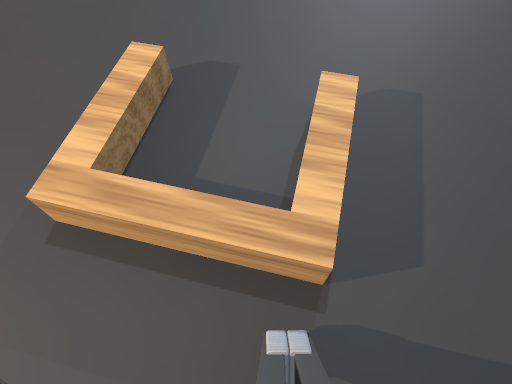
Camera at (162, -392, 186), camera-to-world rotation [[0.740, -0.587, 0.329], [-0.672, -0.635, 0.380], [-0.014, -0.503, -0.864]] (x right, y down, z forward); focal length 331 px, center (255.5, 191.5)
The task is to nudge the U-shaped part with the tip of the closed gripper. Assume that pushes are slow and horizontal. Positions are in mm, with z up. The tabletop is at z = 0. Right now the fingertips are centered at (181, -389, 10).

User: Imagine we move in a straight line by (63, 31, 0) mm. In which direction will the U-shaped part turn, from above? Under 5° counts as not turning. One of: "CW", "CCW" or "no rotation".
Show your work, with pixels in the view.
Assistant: The push goes from (286, 347) to (325, 223).
In the view, it goes mostly up.
The center of mass is at (205, 166). Projected to the push's height, it's at (206, 171).
The push's line passes right of the center of mass.
Pushing up, right of the center of mass, turns it counterclockwise.
Answer: CCW

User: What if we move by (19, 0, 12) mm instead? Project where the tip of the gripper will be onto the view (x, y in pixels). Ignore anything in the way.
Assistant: (316, 315)

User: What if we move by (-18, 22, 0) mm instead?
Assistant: (229, 337)
